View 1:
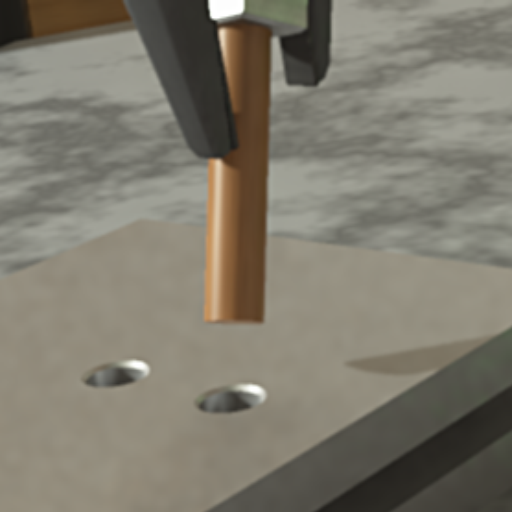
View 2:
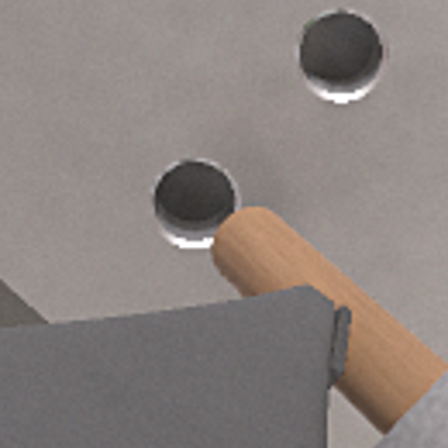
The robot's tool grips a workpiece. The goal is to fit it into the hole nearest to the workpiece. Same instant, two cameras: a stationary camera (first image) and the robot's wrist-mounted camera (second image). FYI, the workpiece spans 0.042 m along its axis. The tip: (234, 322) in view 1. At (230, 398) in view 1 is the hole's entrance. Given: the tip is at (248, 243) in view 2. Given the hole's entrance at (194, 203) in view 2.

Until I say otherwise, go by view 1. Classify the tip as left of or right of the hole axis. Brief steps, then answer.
Tip at (234, 322), hole at (230, 398)
Gap along the axis ≈ 7.6 mm
Pushed straight in, it lands at (242, 382)
Its miss has a component of 14.2 px right
Scale that way ≈ 8.55 px/mm
Offset = 14.2 / 8.55 = 1.7 mm
Final answer: Right

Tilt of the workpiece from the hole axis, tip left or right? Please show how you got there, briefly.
Tip at (234, 322)
30 mm back along its center line: (241, 64)
If it were straight, that would be at (201, 66)
The difference has a component of 41.6 px right
At about 8.83 px/mm, that's 41.6 / 8.83 = 4.7 mm
Its back end leans asin(4.7 / 30) = 9° that way, so its tip points left
Final answer: Left

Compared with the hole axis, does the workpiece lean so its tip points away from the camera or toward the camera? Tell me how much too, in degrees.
Toward, 24°

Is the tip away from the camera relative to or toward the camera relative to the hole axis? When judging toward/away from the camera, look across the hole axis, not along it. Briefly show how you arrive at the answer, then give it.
View 1: tip at (234, 322), hole at (230, 398)
View 2: tip at (248, 243), hole at (194, 203)
Let g be the gap along the axis, d the offset away from view 1's camera, and s the offset to the right in view 1
s ≈ 1.7 mm
In view 1 it looks 8.7 mm out along the axis: 0.93 g + 0.37 d = 8.7
In view 2 it looks 4.5 mm across the axis (right is positive): 1.0 d - 0.02 s = 4.5
Solving: g = 7.6 mm, d = 4.5 mm
Final answer: Away

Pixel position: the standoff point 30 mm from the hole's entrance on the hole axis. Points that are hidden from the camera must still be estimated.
(196, 145)

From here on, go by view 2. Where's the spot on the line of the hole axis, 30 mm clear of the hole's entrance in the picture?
(196, 306)

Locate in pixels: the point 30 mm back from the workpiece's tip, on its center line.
(426, 409)

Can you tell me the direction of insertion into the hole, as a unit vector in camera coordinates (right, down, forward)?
[-0.14, -0.25, 0.96]

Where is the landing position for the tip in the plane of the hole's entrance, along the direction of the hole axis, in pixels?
(245, 220)

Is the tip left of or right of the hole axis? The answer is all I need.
Right

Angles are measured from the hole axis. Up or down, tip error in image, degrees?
Up 10°

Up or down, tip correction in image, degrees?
Down 10°

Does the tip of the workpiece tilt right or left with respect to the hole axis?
Left

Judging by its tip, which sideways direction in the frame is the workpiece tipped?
Left
